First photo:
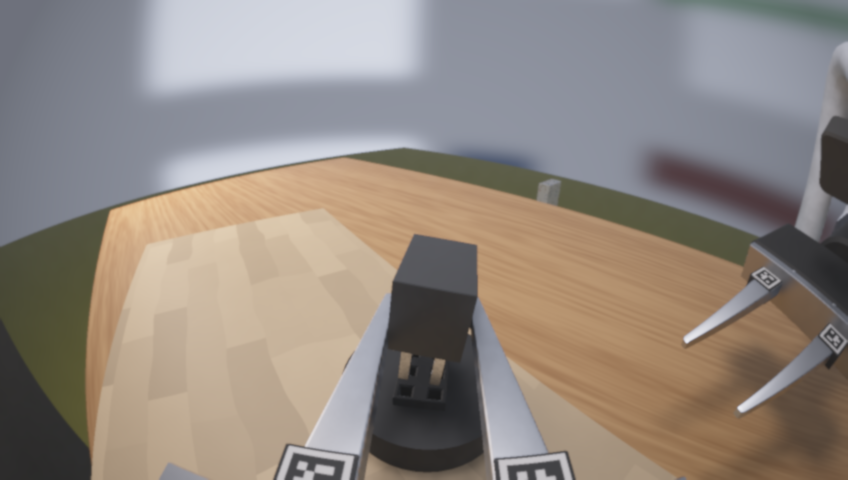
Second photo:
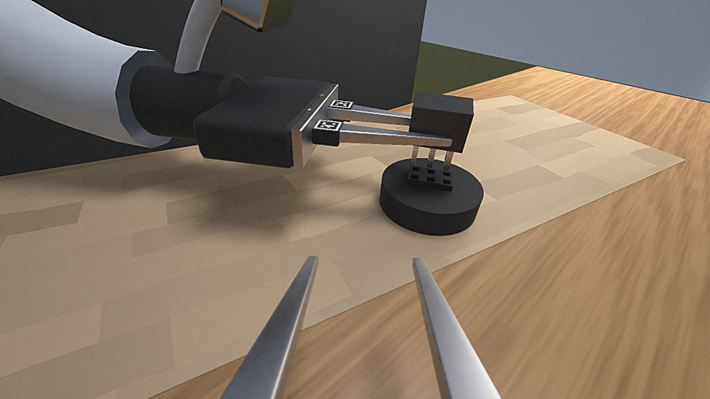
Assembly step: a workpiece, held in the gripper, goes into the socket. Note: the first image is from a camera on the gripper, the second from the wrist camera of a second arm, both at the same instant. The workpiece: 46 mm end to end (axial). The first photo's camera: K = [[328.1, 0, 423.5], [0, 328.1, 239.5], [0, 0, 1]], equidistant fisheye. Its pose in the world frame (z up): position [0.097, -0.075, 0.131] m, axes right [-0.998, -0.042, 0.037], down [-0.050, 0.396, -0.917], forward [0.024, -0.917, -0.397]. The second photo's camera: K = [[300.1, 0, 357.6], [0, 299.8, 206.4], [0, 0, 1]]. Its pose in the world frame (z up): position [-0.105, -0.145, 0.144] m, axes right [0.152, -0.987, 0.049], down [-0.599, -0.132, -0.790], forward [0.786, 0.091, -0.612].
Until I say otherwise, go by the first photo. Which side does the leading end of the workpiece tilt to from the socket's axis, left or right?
Left
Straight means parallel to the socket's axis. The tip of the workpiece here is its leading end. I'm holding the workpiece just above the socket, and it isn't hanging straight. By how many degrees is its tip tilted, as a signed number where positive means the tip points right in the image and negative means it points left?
-5°
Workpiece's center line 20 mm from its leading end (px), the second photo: (435, 137)
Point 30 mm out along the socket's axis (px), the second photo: (439, 138)
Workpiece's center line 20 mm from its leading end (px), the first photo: (430, 319)
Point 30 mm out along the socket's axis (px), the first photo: (426, 317)
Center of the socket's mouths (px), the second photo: (430, 175)
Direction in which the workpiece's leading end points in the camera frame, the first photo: [-0.13, 0.91, 0.40]
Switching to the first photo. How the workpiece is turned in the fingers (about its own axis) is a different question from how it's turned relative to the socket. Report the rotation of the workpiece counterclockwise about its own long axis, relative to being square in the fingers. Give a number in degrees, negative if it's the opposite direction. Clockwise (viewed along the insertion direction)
-6
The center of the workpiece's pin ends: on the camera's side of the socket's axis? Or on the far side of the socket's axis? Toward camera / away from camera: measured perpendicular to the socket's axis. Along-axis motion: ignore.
Camera's side
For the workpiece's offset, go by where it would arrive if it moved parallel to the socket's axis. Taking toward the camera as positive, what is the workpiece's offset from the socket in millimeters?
2.5 mm
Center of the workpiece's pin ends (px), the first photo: (423, 357)
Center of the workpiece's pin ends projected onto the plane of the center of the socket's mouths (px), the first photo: (422, 375)
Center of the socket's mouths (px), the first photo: (423, 371)
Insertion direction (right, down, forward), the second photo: [-0.05, 0.79, 0.61]
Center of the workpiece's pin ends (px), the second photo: (430, 161)
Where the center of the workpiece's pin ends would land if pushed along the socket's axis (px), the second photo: (427, 174)
